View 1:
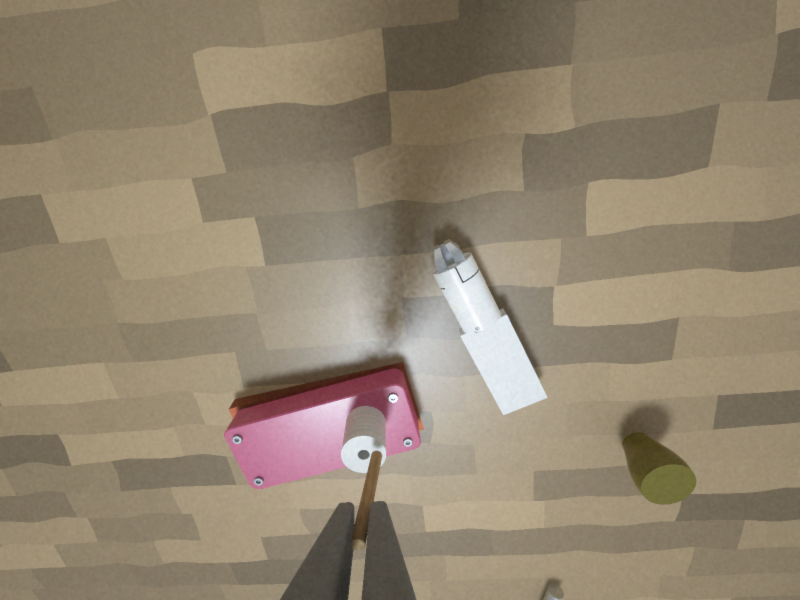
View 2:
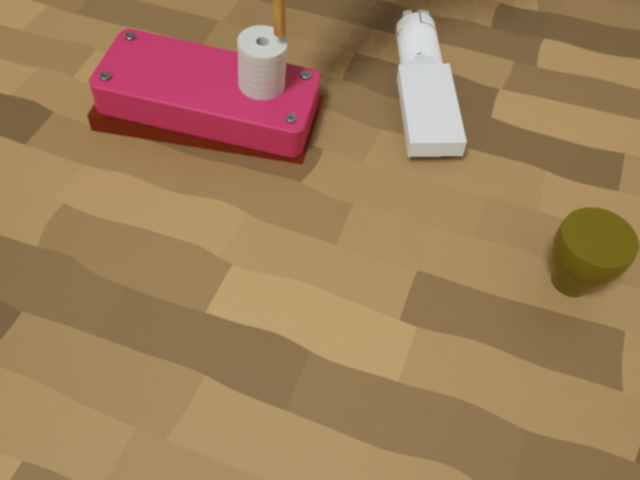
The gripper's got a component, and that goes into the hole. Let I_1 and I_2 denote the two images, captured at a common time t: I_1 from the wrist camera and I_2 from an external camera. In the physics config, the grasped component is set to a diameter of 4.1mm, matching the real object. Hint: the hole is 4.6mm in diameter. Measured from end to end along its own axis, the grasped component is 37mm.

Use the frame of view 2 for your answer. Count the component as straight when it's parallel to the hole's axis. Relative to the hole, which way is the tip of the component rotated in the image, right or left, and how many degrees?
Right, 4 degrees

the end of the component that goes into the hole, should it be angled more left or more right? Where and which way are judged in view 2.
left

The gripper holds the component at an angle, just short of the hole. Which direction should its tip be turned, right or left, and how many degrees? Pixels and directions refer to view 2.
Left, 4 degrees

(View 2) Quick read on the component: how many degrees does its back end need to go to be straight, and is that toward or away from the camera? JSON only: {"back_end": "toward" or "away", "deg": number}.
{"back_end": "toward", "deg": 7}

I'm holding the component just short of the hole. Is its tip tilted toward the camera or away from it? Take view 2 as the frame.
Toward the camera.

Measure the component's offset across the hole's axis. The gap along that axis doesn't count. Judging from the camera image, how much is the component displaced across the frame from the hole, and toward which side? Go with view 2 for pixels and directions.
6 mm toward the right

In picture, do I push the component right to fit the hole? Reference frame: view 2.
No

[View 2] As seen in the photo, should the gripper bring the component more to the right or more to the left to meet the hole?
It should bring it more to the left.
